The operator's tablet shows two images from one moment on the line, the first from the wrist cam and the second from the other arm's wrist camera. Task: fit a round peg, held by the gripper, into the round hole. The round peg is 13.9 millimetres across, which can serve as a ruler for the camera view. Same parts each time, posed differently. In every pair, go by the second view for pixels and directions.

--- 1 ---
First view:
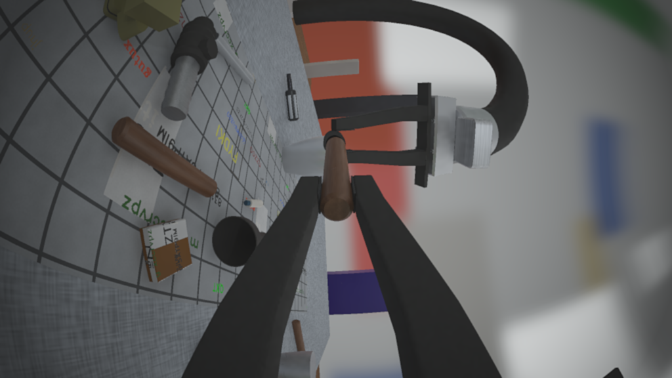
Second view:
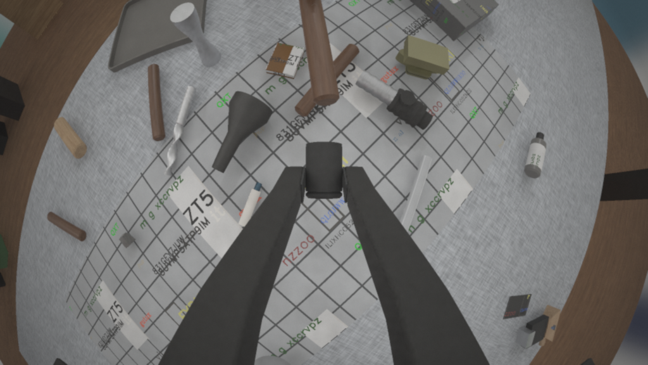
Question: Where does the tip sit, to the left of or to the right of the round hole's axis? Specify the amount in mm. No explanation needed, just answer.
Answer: 1.5 mm right
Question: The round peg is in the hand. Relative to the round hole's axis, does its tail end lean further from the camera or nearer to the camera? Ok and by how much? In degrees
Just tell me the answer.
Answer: 2° further
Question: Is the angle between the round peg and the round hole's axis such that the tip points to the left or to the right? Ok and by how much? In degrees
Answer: 8° right
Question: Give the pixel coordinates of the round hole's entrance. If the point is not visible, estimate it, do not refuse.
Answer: [323, 144]
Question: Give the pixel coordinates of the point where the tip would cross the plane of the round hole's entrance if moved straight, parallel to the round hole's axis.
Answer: [327, 144]

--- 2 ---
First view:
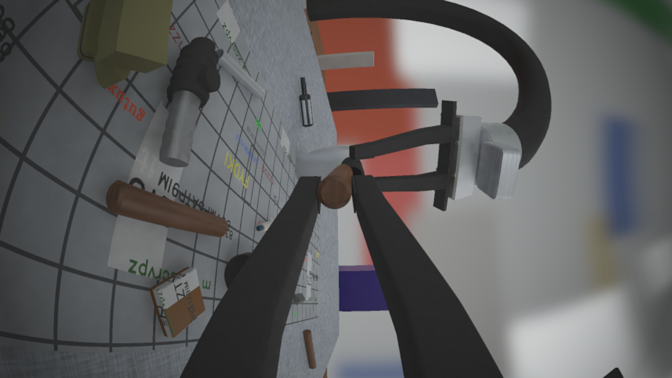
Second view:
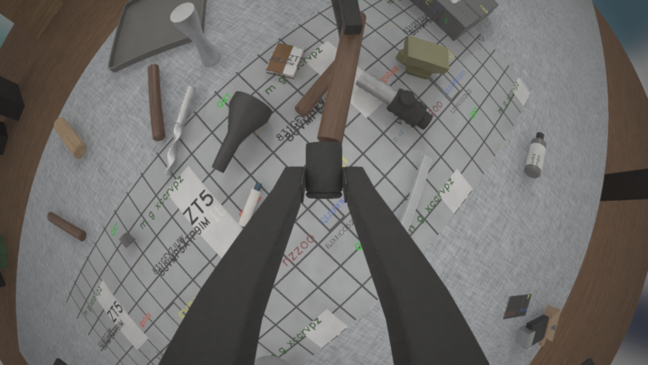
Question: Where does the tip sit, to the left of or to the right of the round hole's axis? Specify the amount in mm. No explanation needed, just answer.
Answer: 2.6 mm right
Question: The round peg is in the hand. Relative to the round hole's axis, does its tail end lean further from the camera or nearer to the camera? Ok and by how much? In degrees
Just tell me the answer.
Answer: 3° further
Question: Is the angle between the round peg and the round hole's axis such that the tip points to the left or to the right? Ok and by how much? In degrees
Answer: 12° left
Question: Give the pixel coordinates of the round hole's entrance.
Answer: [323, 144]
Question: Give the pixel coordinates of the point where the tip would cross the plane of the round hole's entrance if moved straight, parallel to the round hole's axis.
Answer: [328, 146]

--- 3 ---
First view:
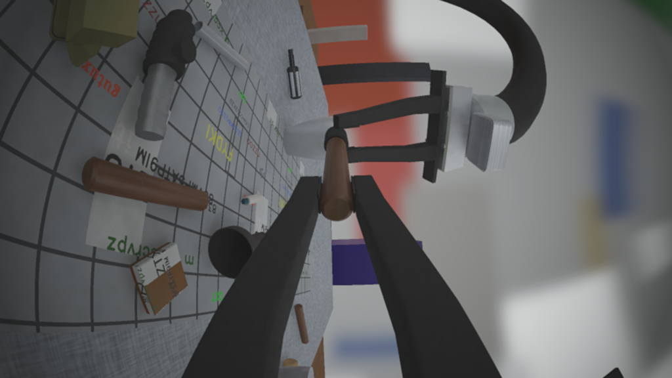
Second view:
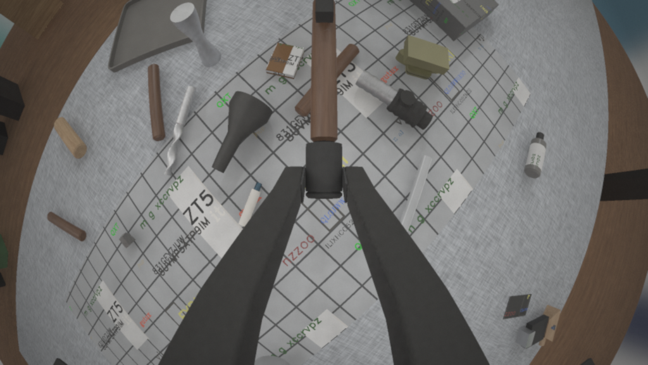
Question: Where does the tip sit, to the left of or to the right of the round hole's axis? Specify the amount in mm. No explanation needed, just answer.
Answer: 0.0 mm
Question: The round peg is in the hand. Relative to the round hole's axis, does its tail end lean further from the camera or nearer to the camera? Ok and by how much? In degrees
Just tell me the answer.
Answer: 0°
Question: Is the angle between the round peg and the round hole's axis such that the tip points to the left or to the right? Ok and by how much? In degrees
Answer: 0°
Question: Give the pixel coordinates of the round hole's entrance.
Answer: [323, 144]
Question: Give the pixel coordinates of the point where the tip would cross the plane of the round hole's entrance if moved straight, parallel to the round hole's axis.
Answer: [324, 144]
